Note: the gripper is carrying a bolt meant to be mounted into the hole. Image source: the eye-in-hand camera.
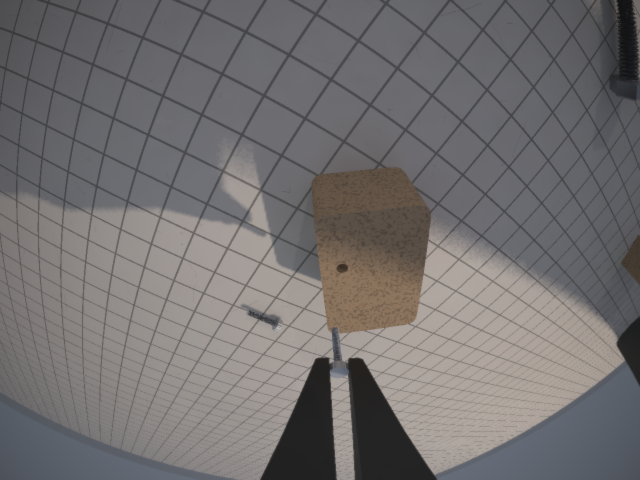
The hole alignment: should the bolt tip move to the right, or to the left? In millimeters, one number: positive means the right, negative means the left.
5.7

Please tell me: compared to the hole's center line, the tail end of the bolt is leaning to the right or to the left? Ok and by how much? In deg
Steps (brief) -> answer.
Leading end at [335, 329]
20 mm back along its center line: [338, 371]
If it were straight, that would be at [340, 373]
The difference has a component of 1.0 px to the left
At about 2.89 px/mm, that's 1.0 / 2.89 = 0.3 mm
Its tail end leans asin(0.3 / 20) = 1° that way, so its leading end points to the right
=> left, 1 degree

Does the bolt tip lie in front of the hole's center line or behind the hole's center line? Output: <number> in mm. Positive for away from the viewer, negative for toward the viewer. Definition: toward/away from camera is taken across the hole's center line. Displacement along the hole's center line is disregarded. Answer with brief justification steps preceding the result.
Leading end at [335, 329], hole at [342, 268]
Gap along the axis ≈ 9.0 mm
Pushed straight in, it lands at [333, 312]
Its miss has a component of 41.9 px away from the viewer
Scale that way ≈ 1.83 px/mm
Offset = 41.9 / 1.83 = 22.9 mm
=> 22.9

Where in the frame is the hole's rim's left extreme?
[336, 269]

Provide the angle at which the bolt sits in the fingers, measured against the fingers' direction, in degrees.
5 degrees

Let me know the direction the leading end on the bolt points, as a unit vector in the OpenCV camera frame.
[-0.03, -0.54, 0.84]
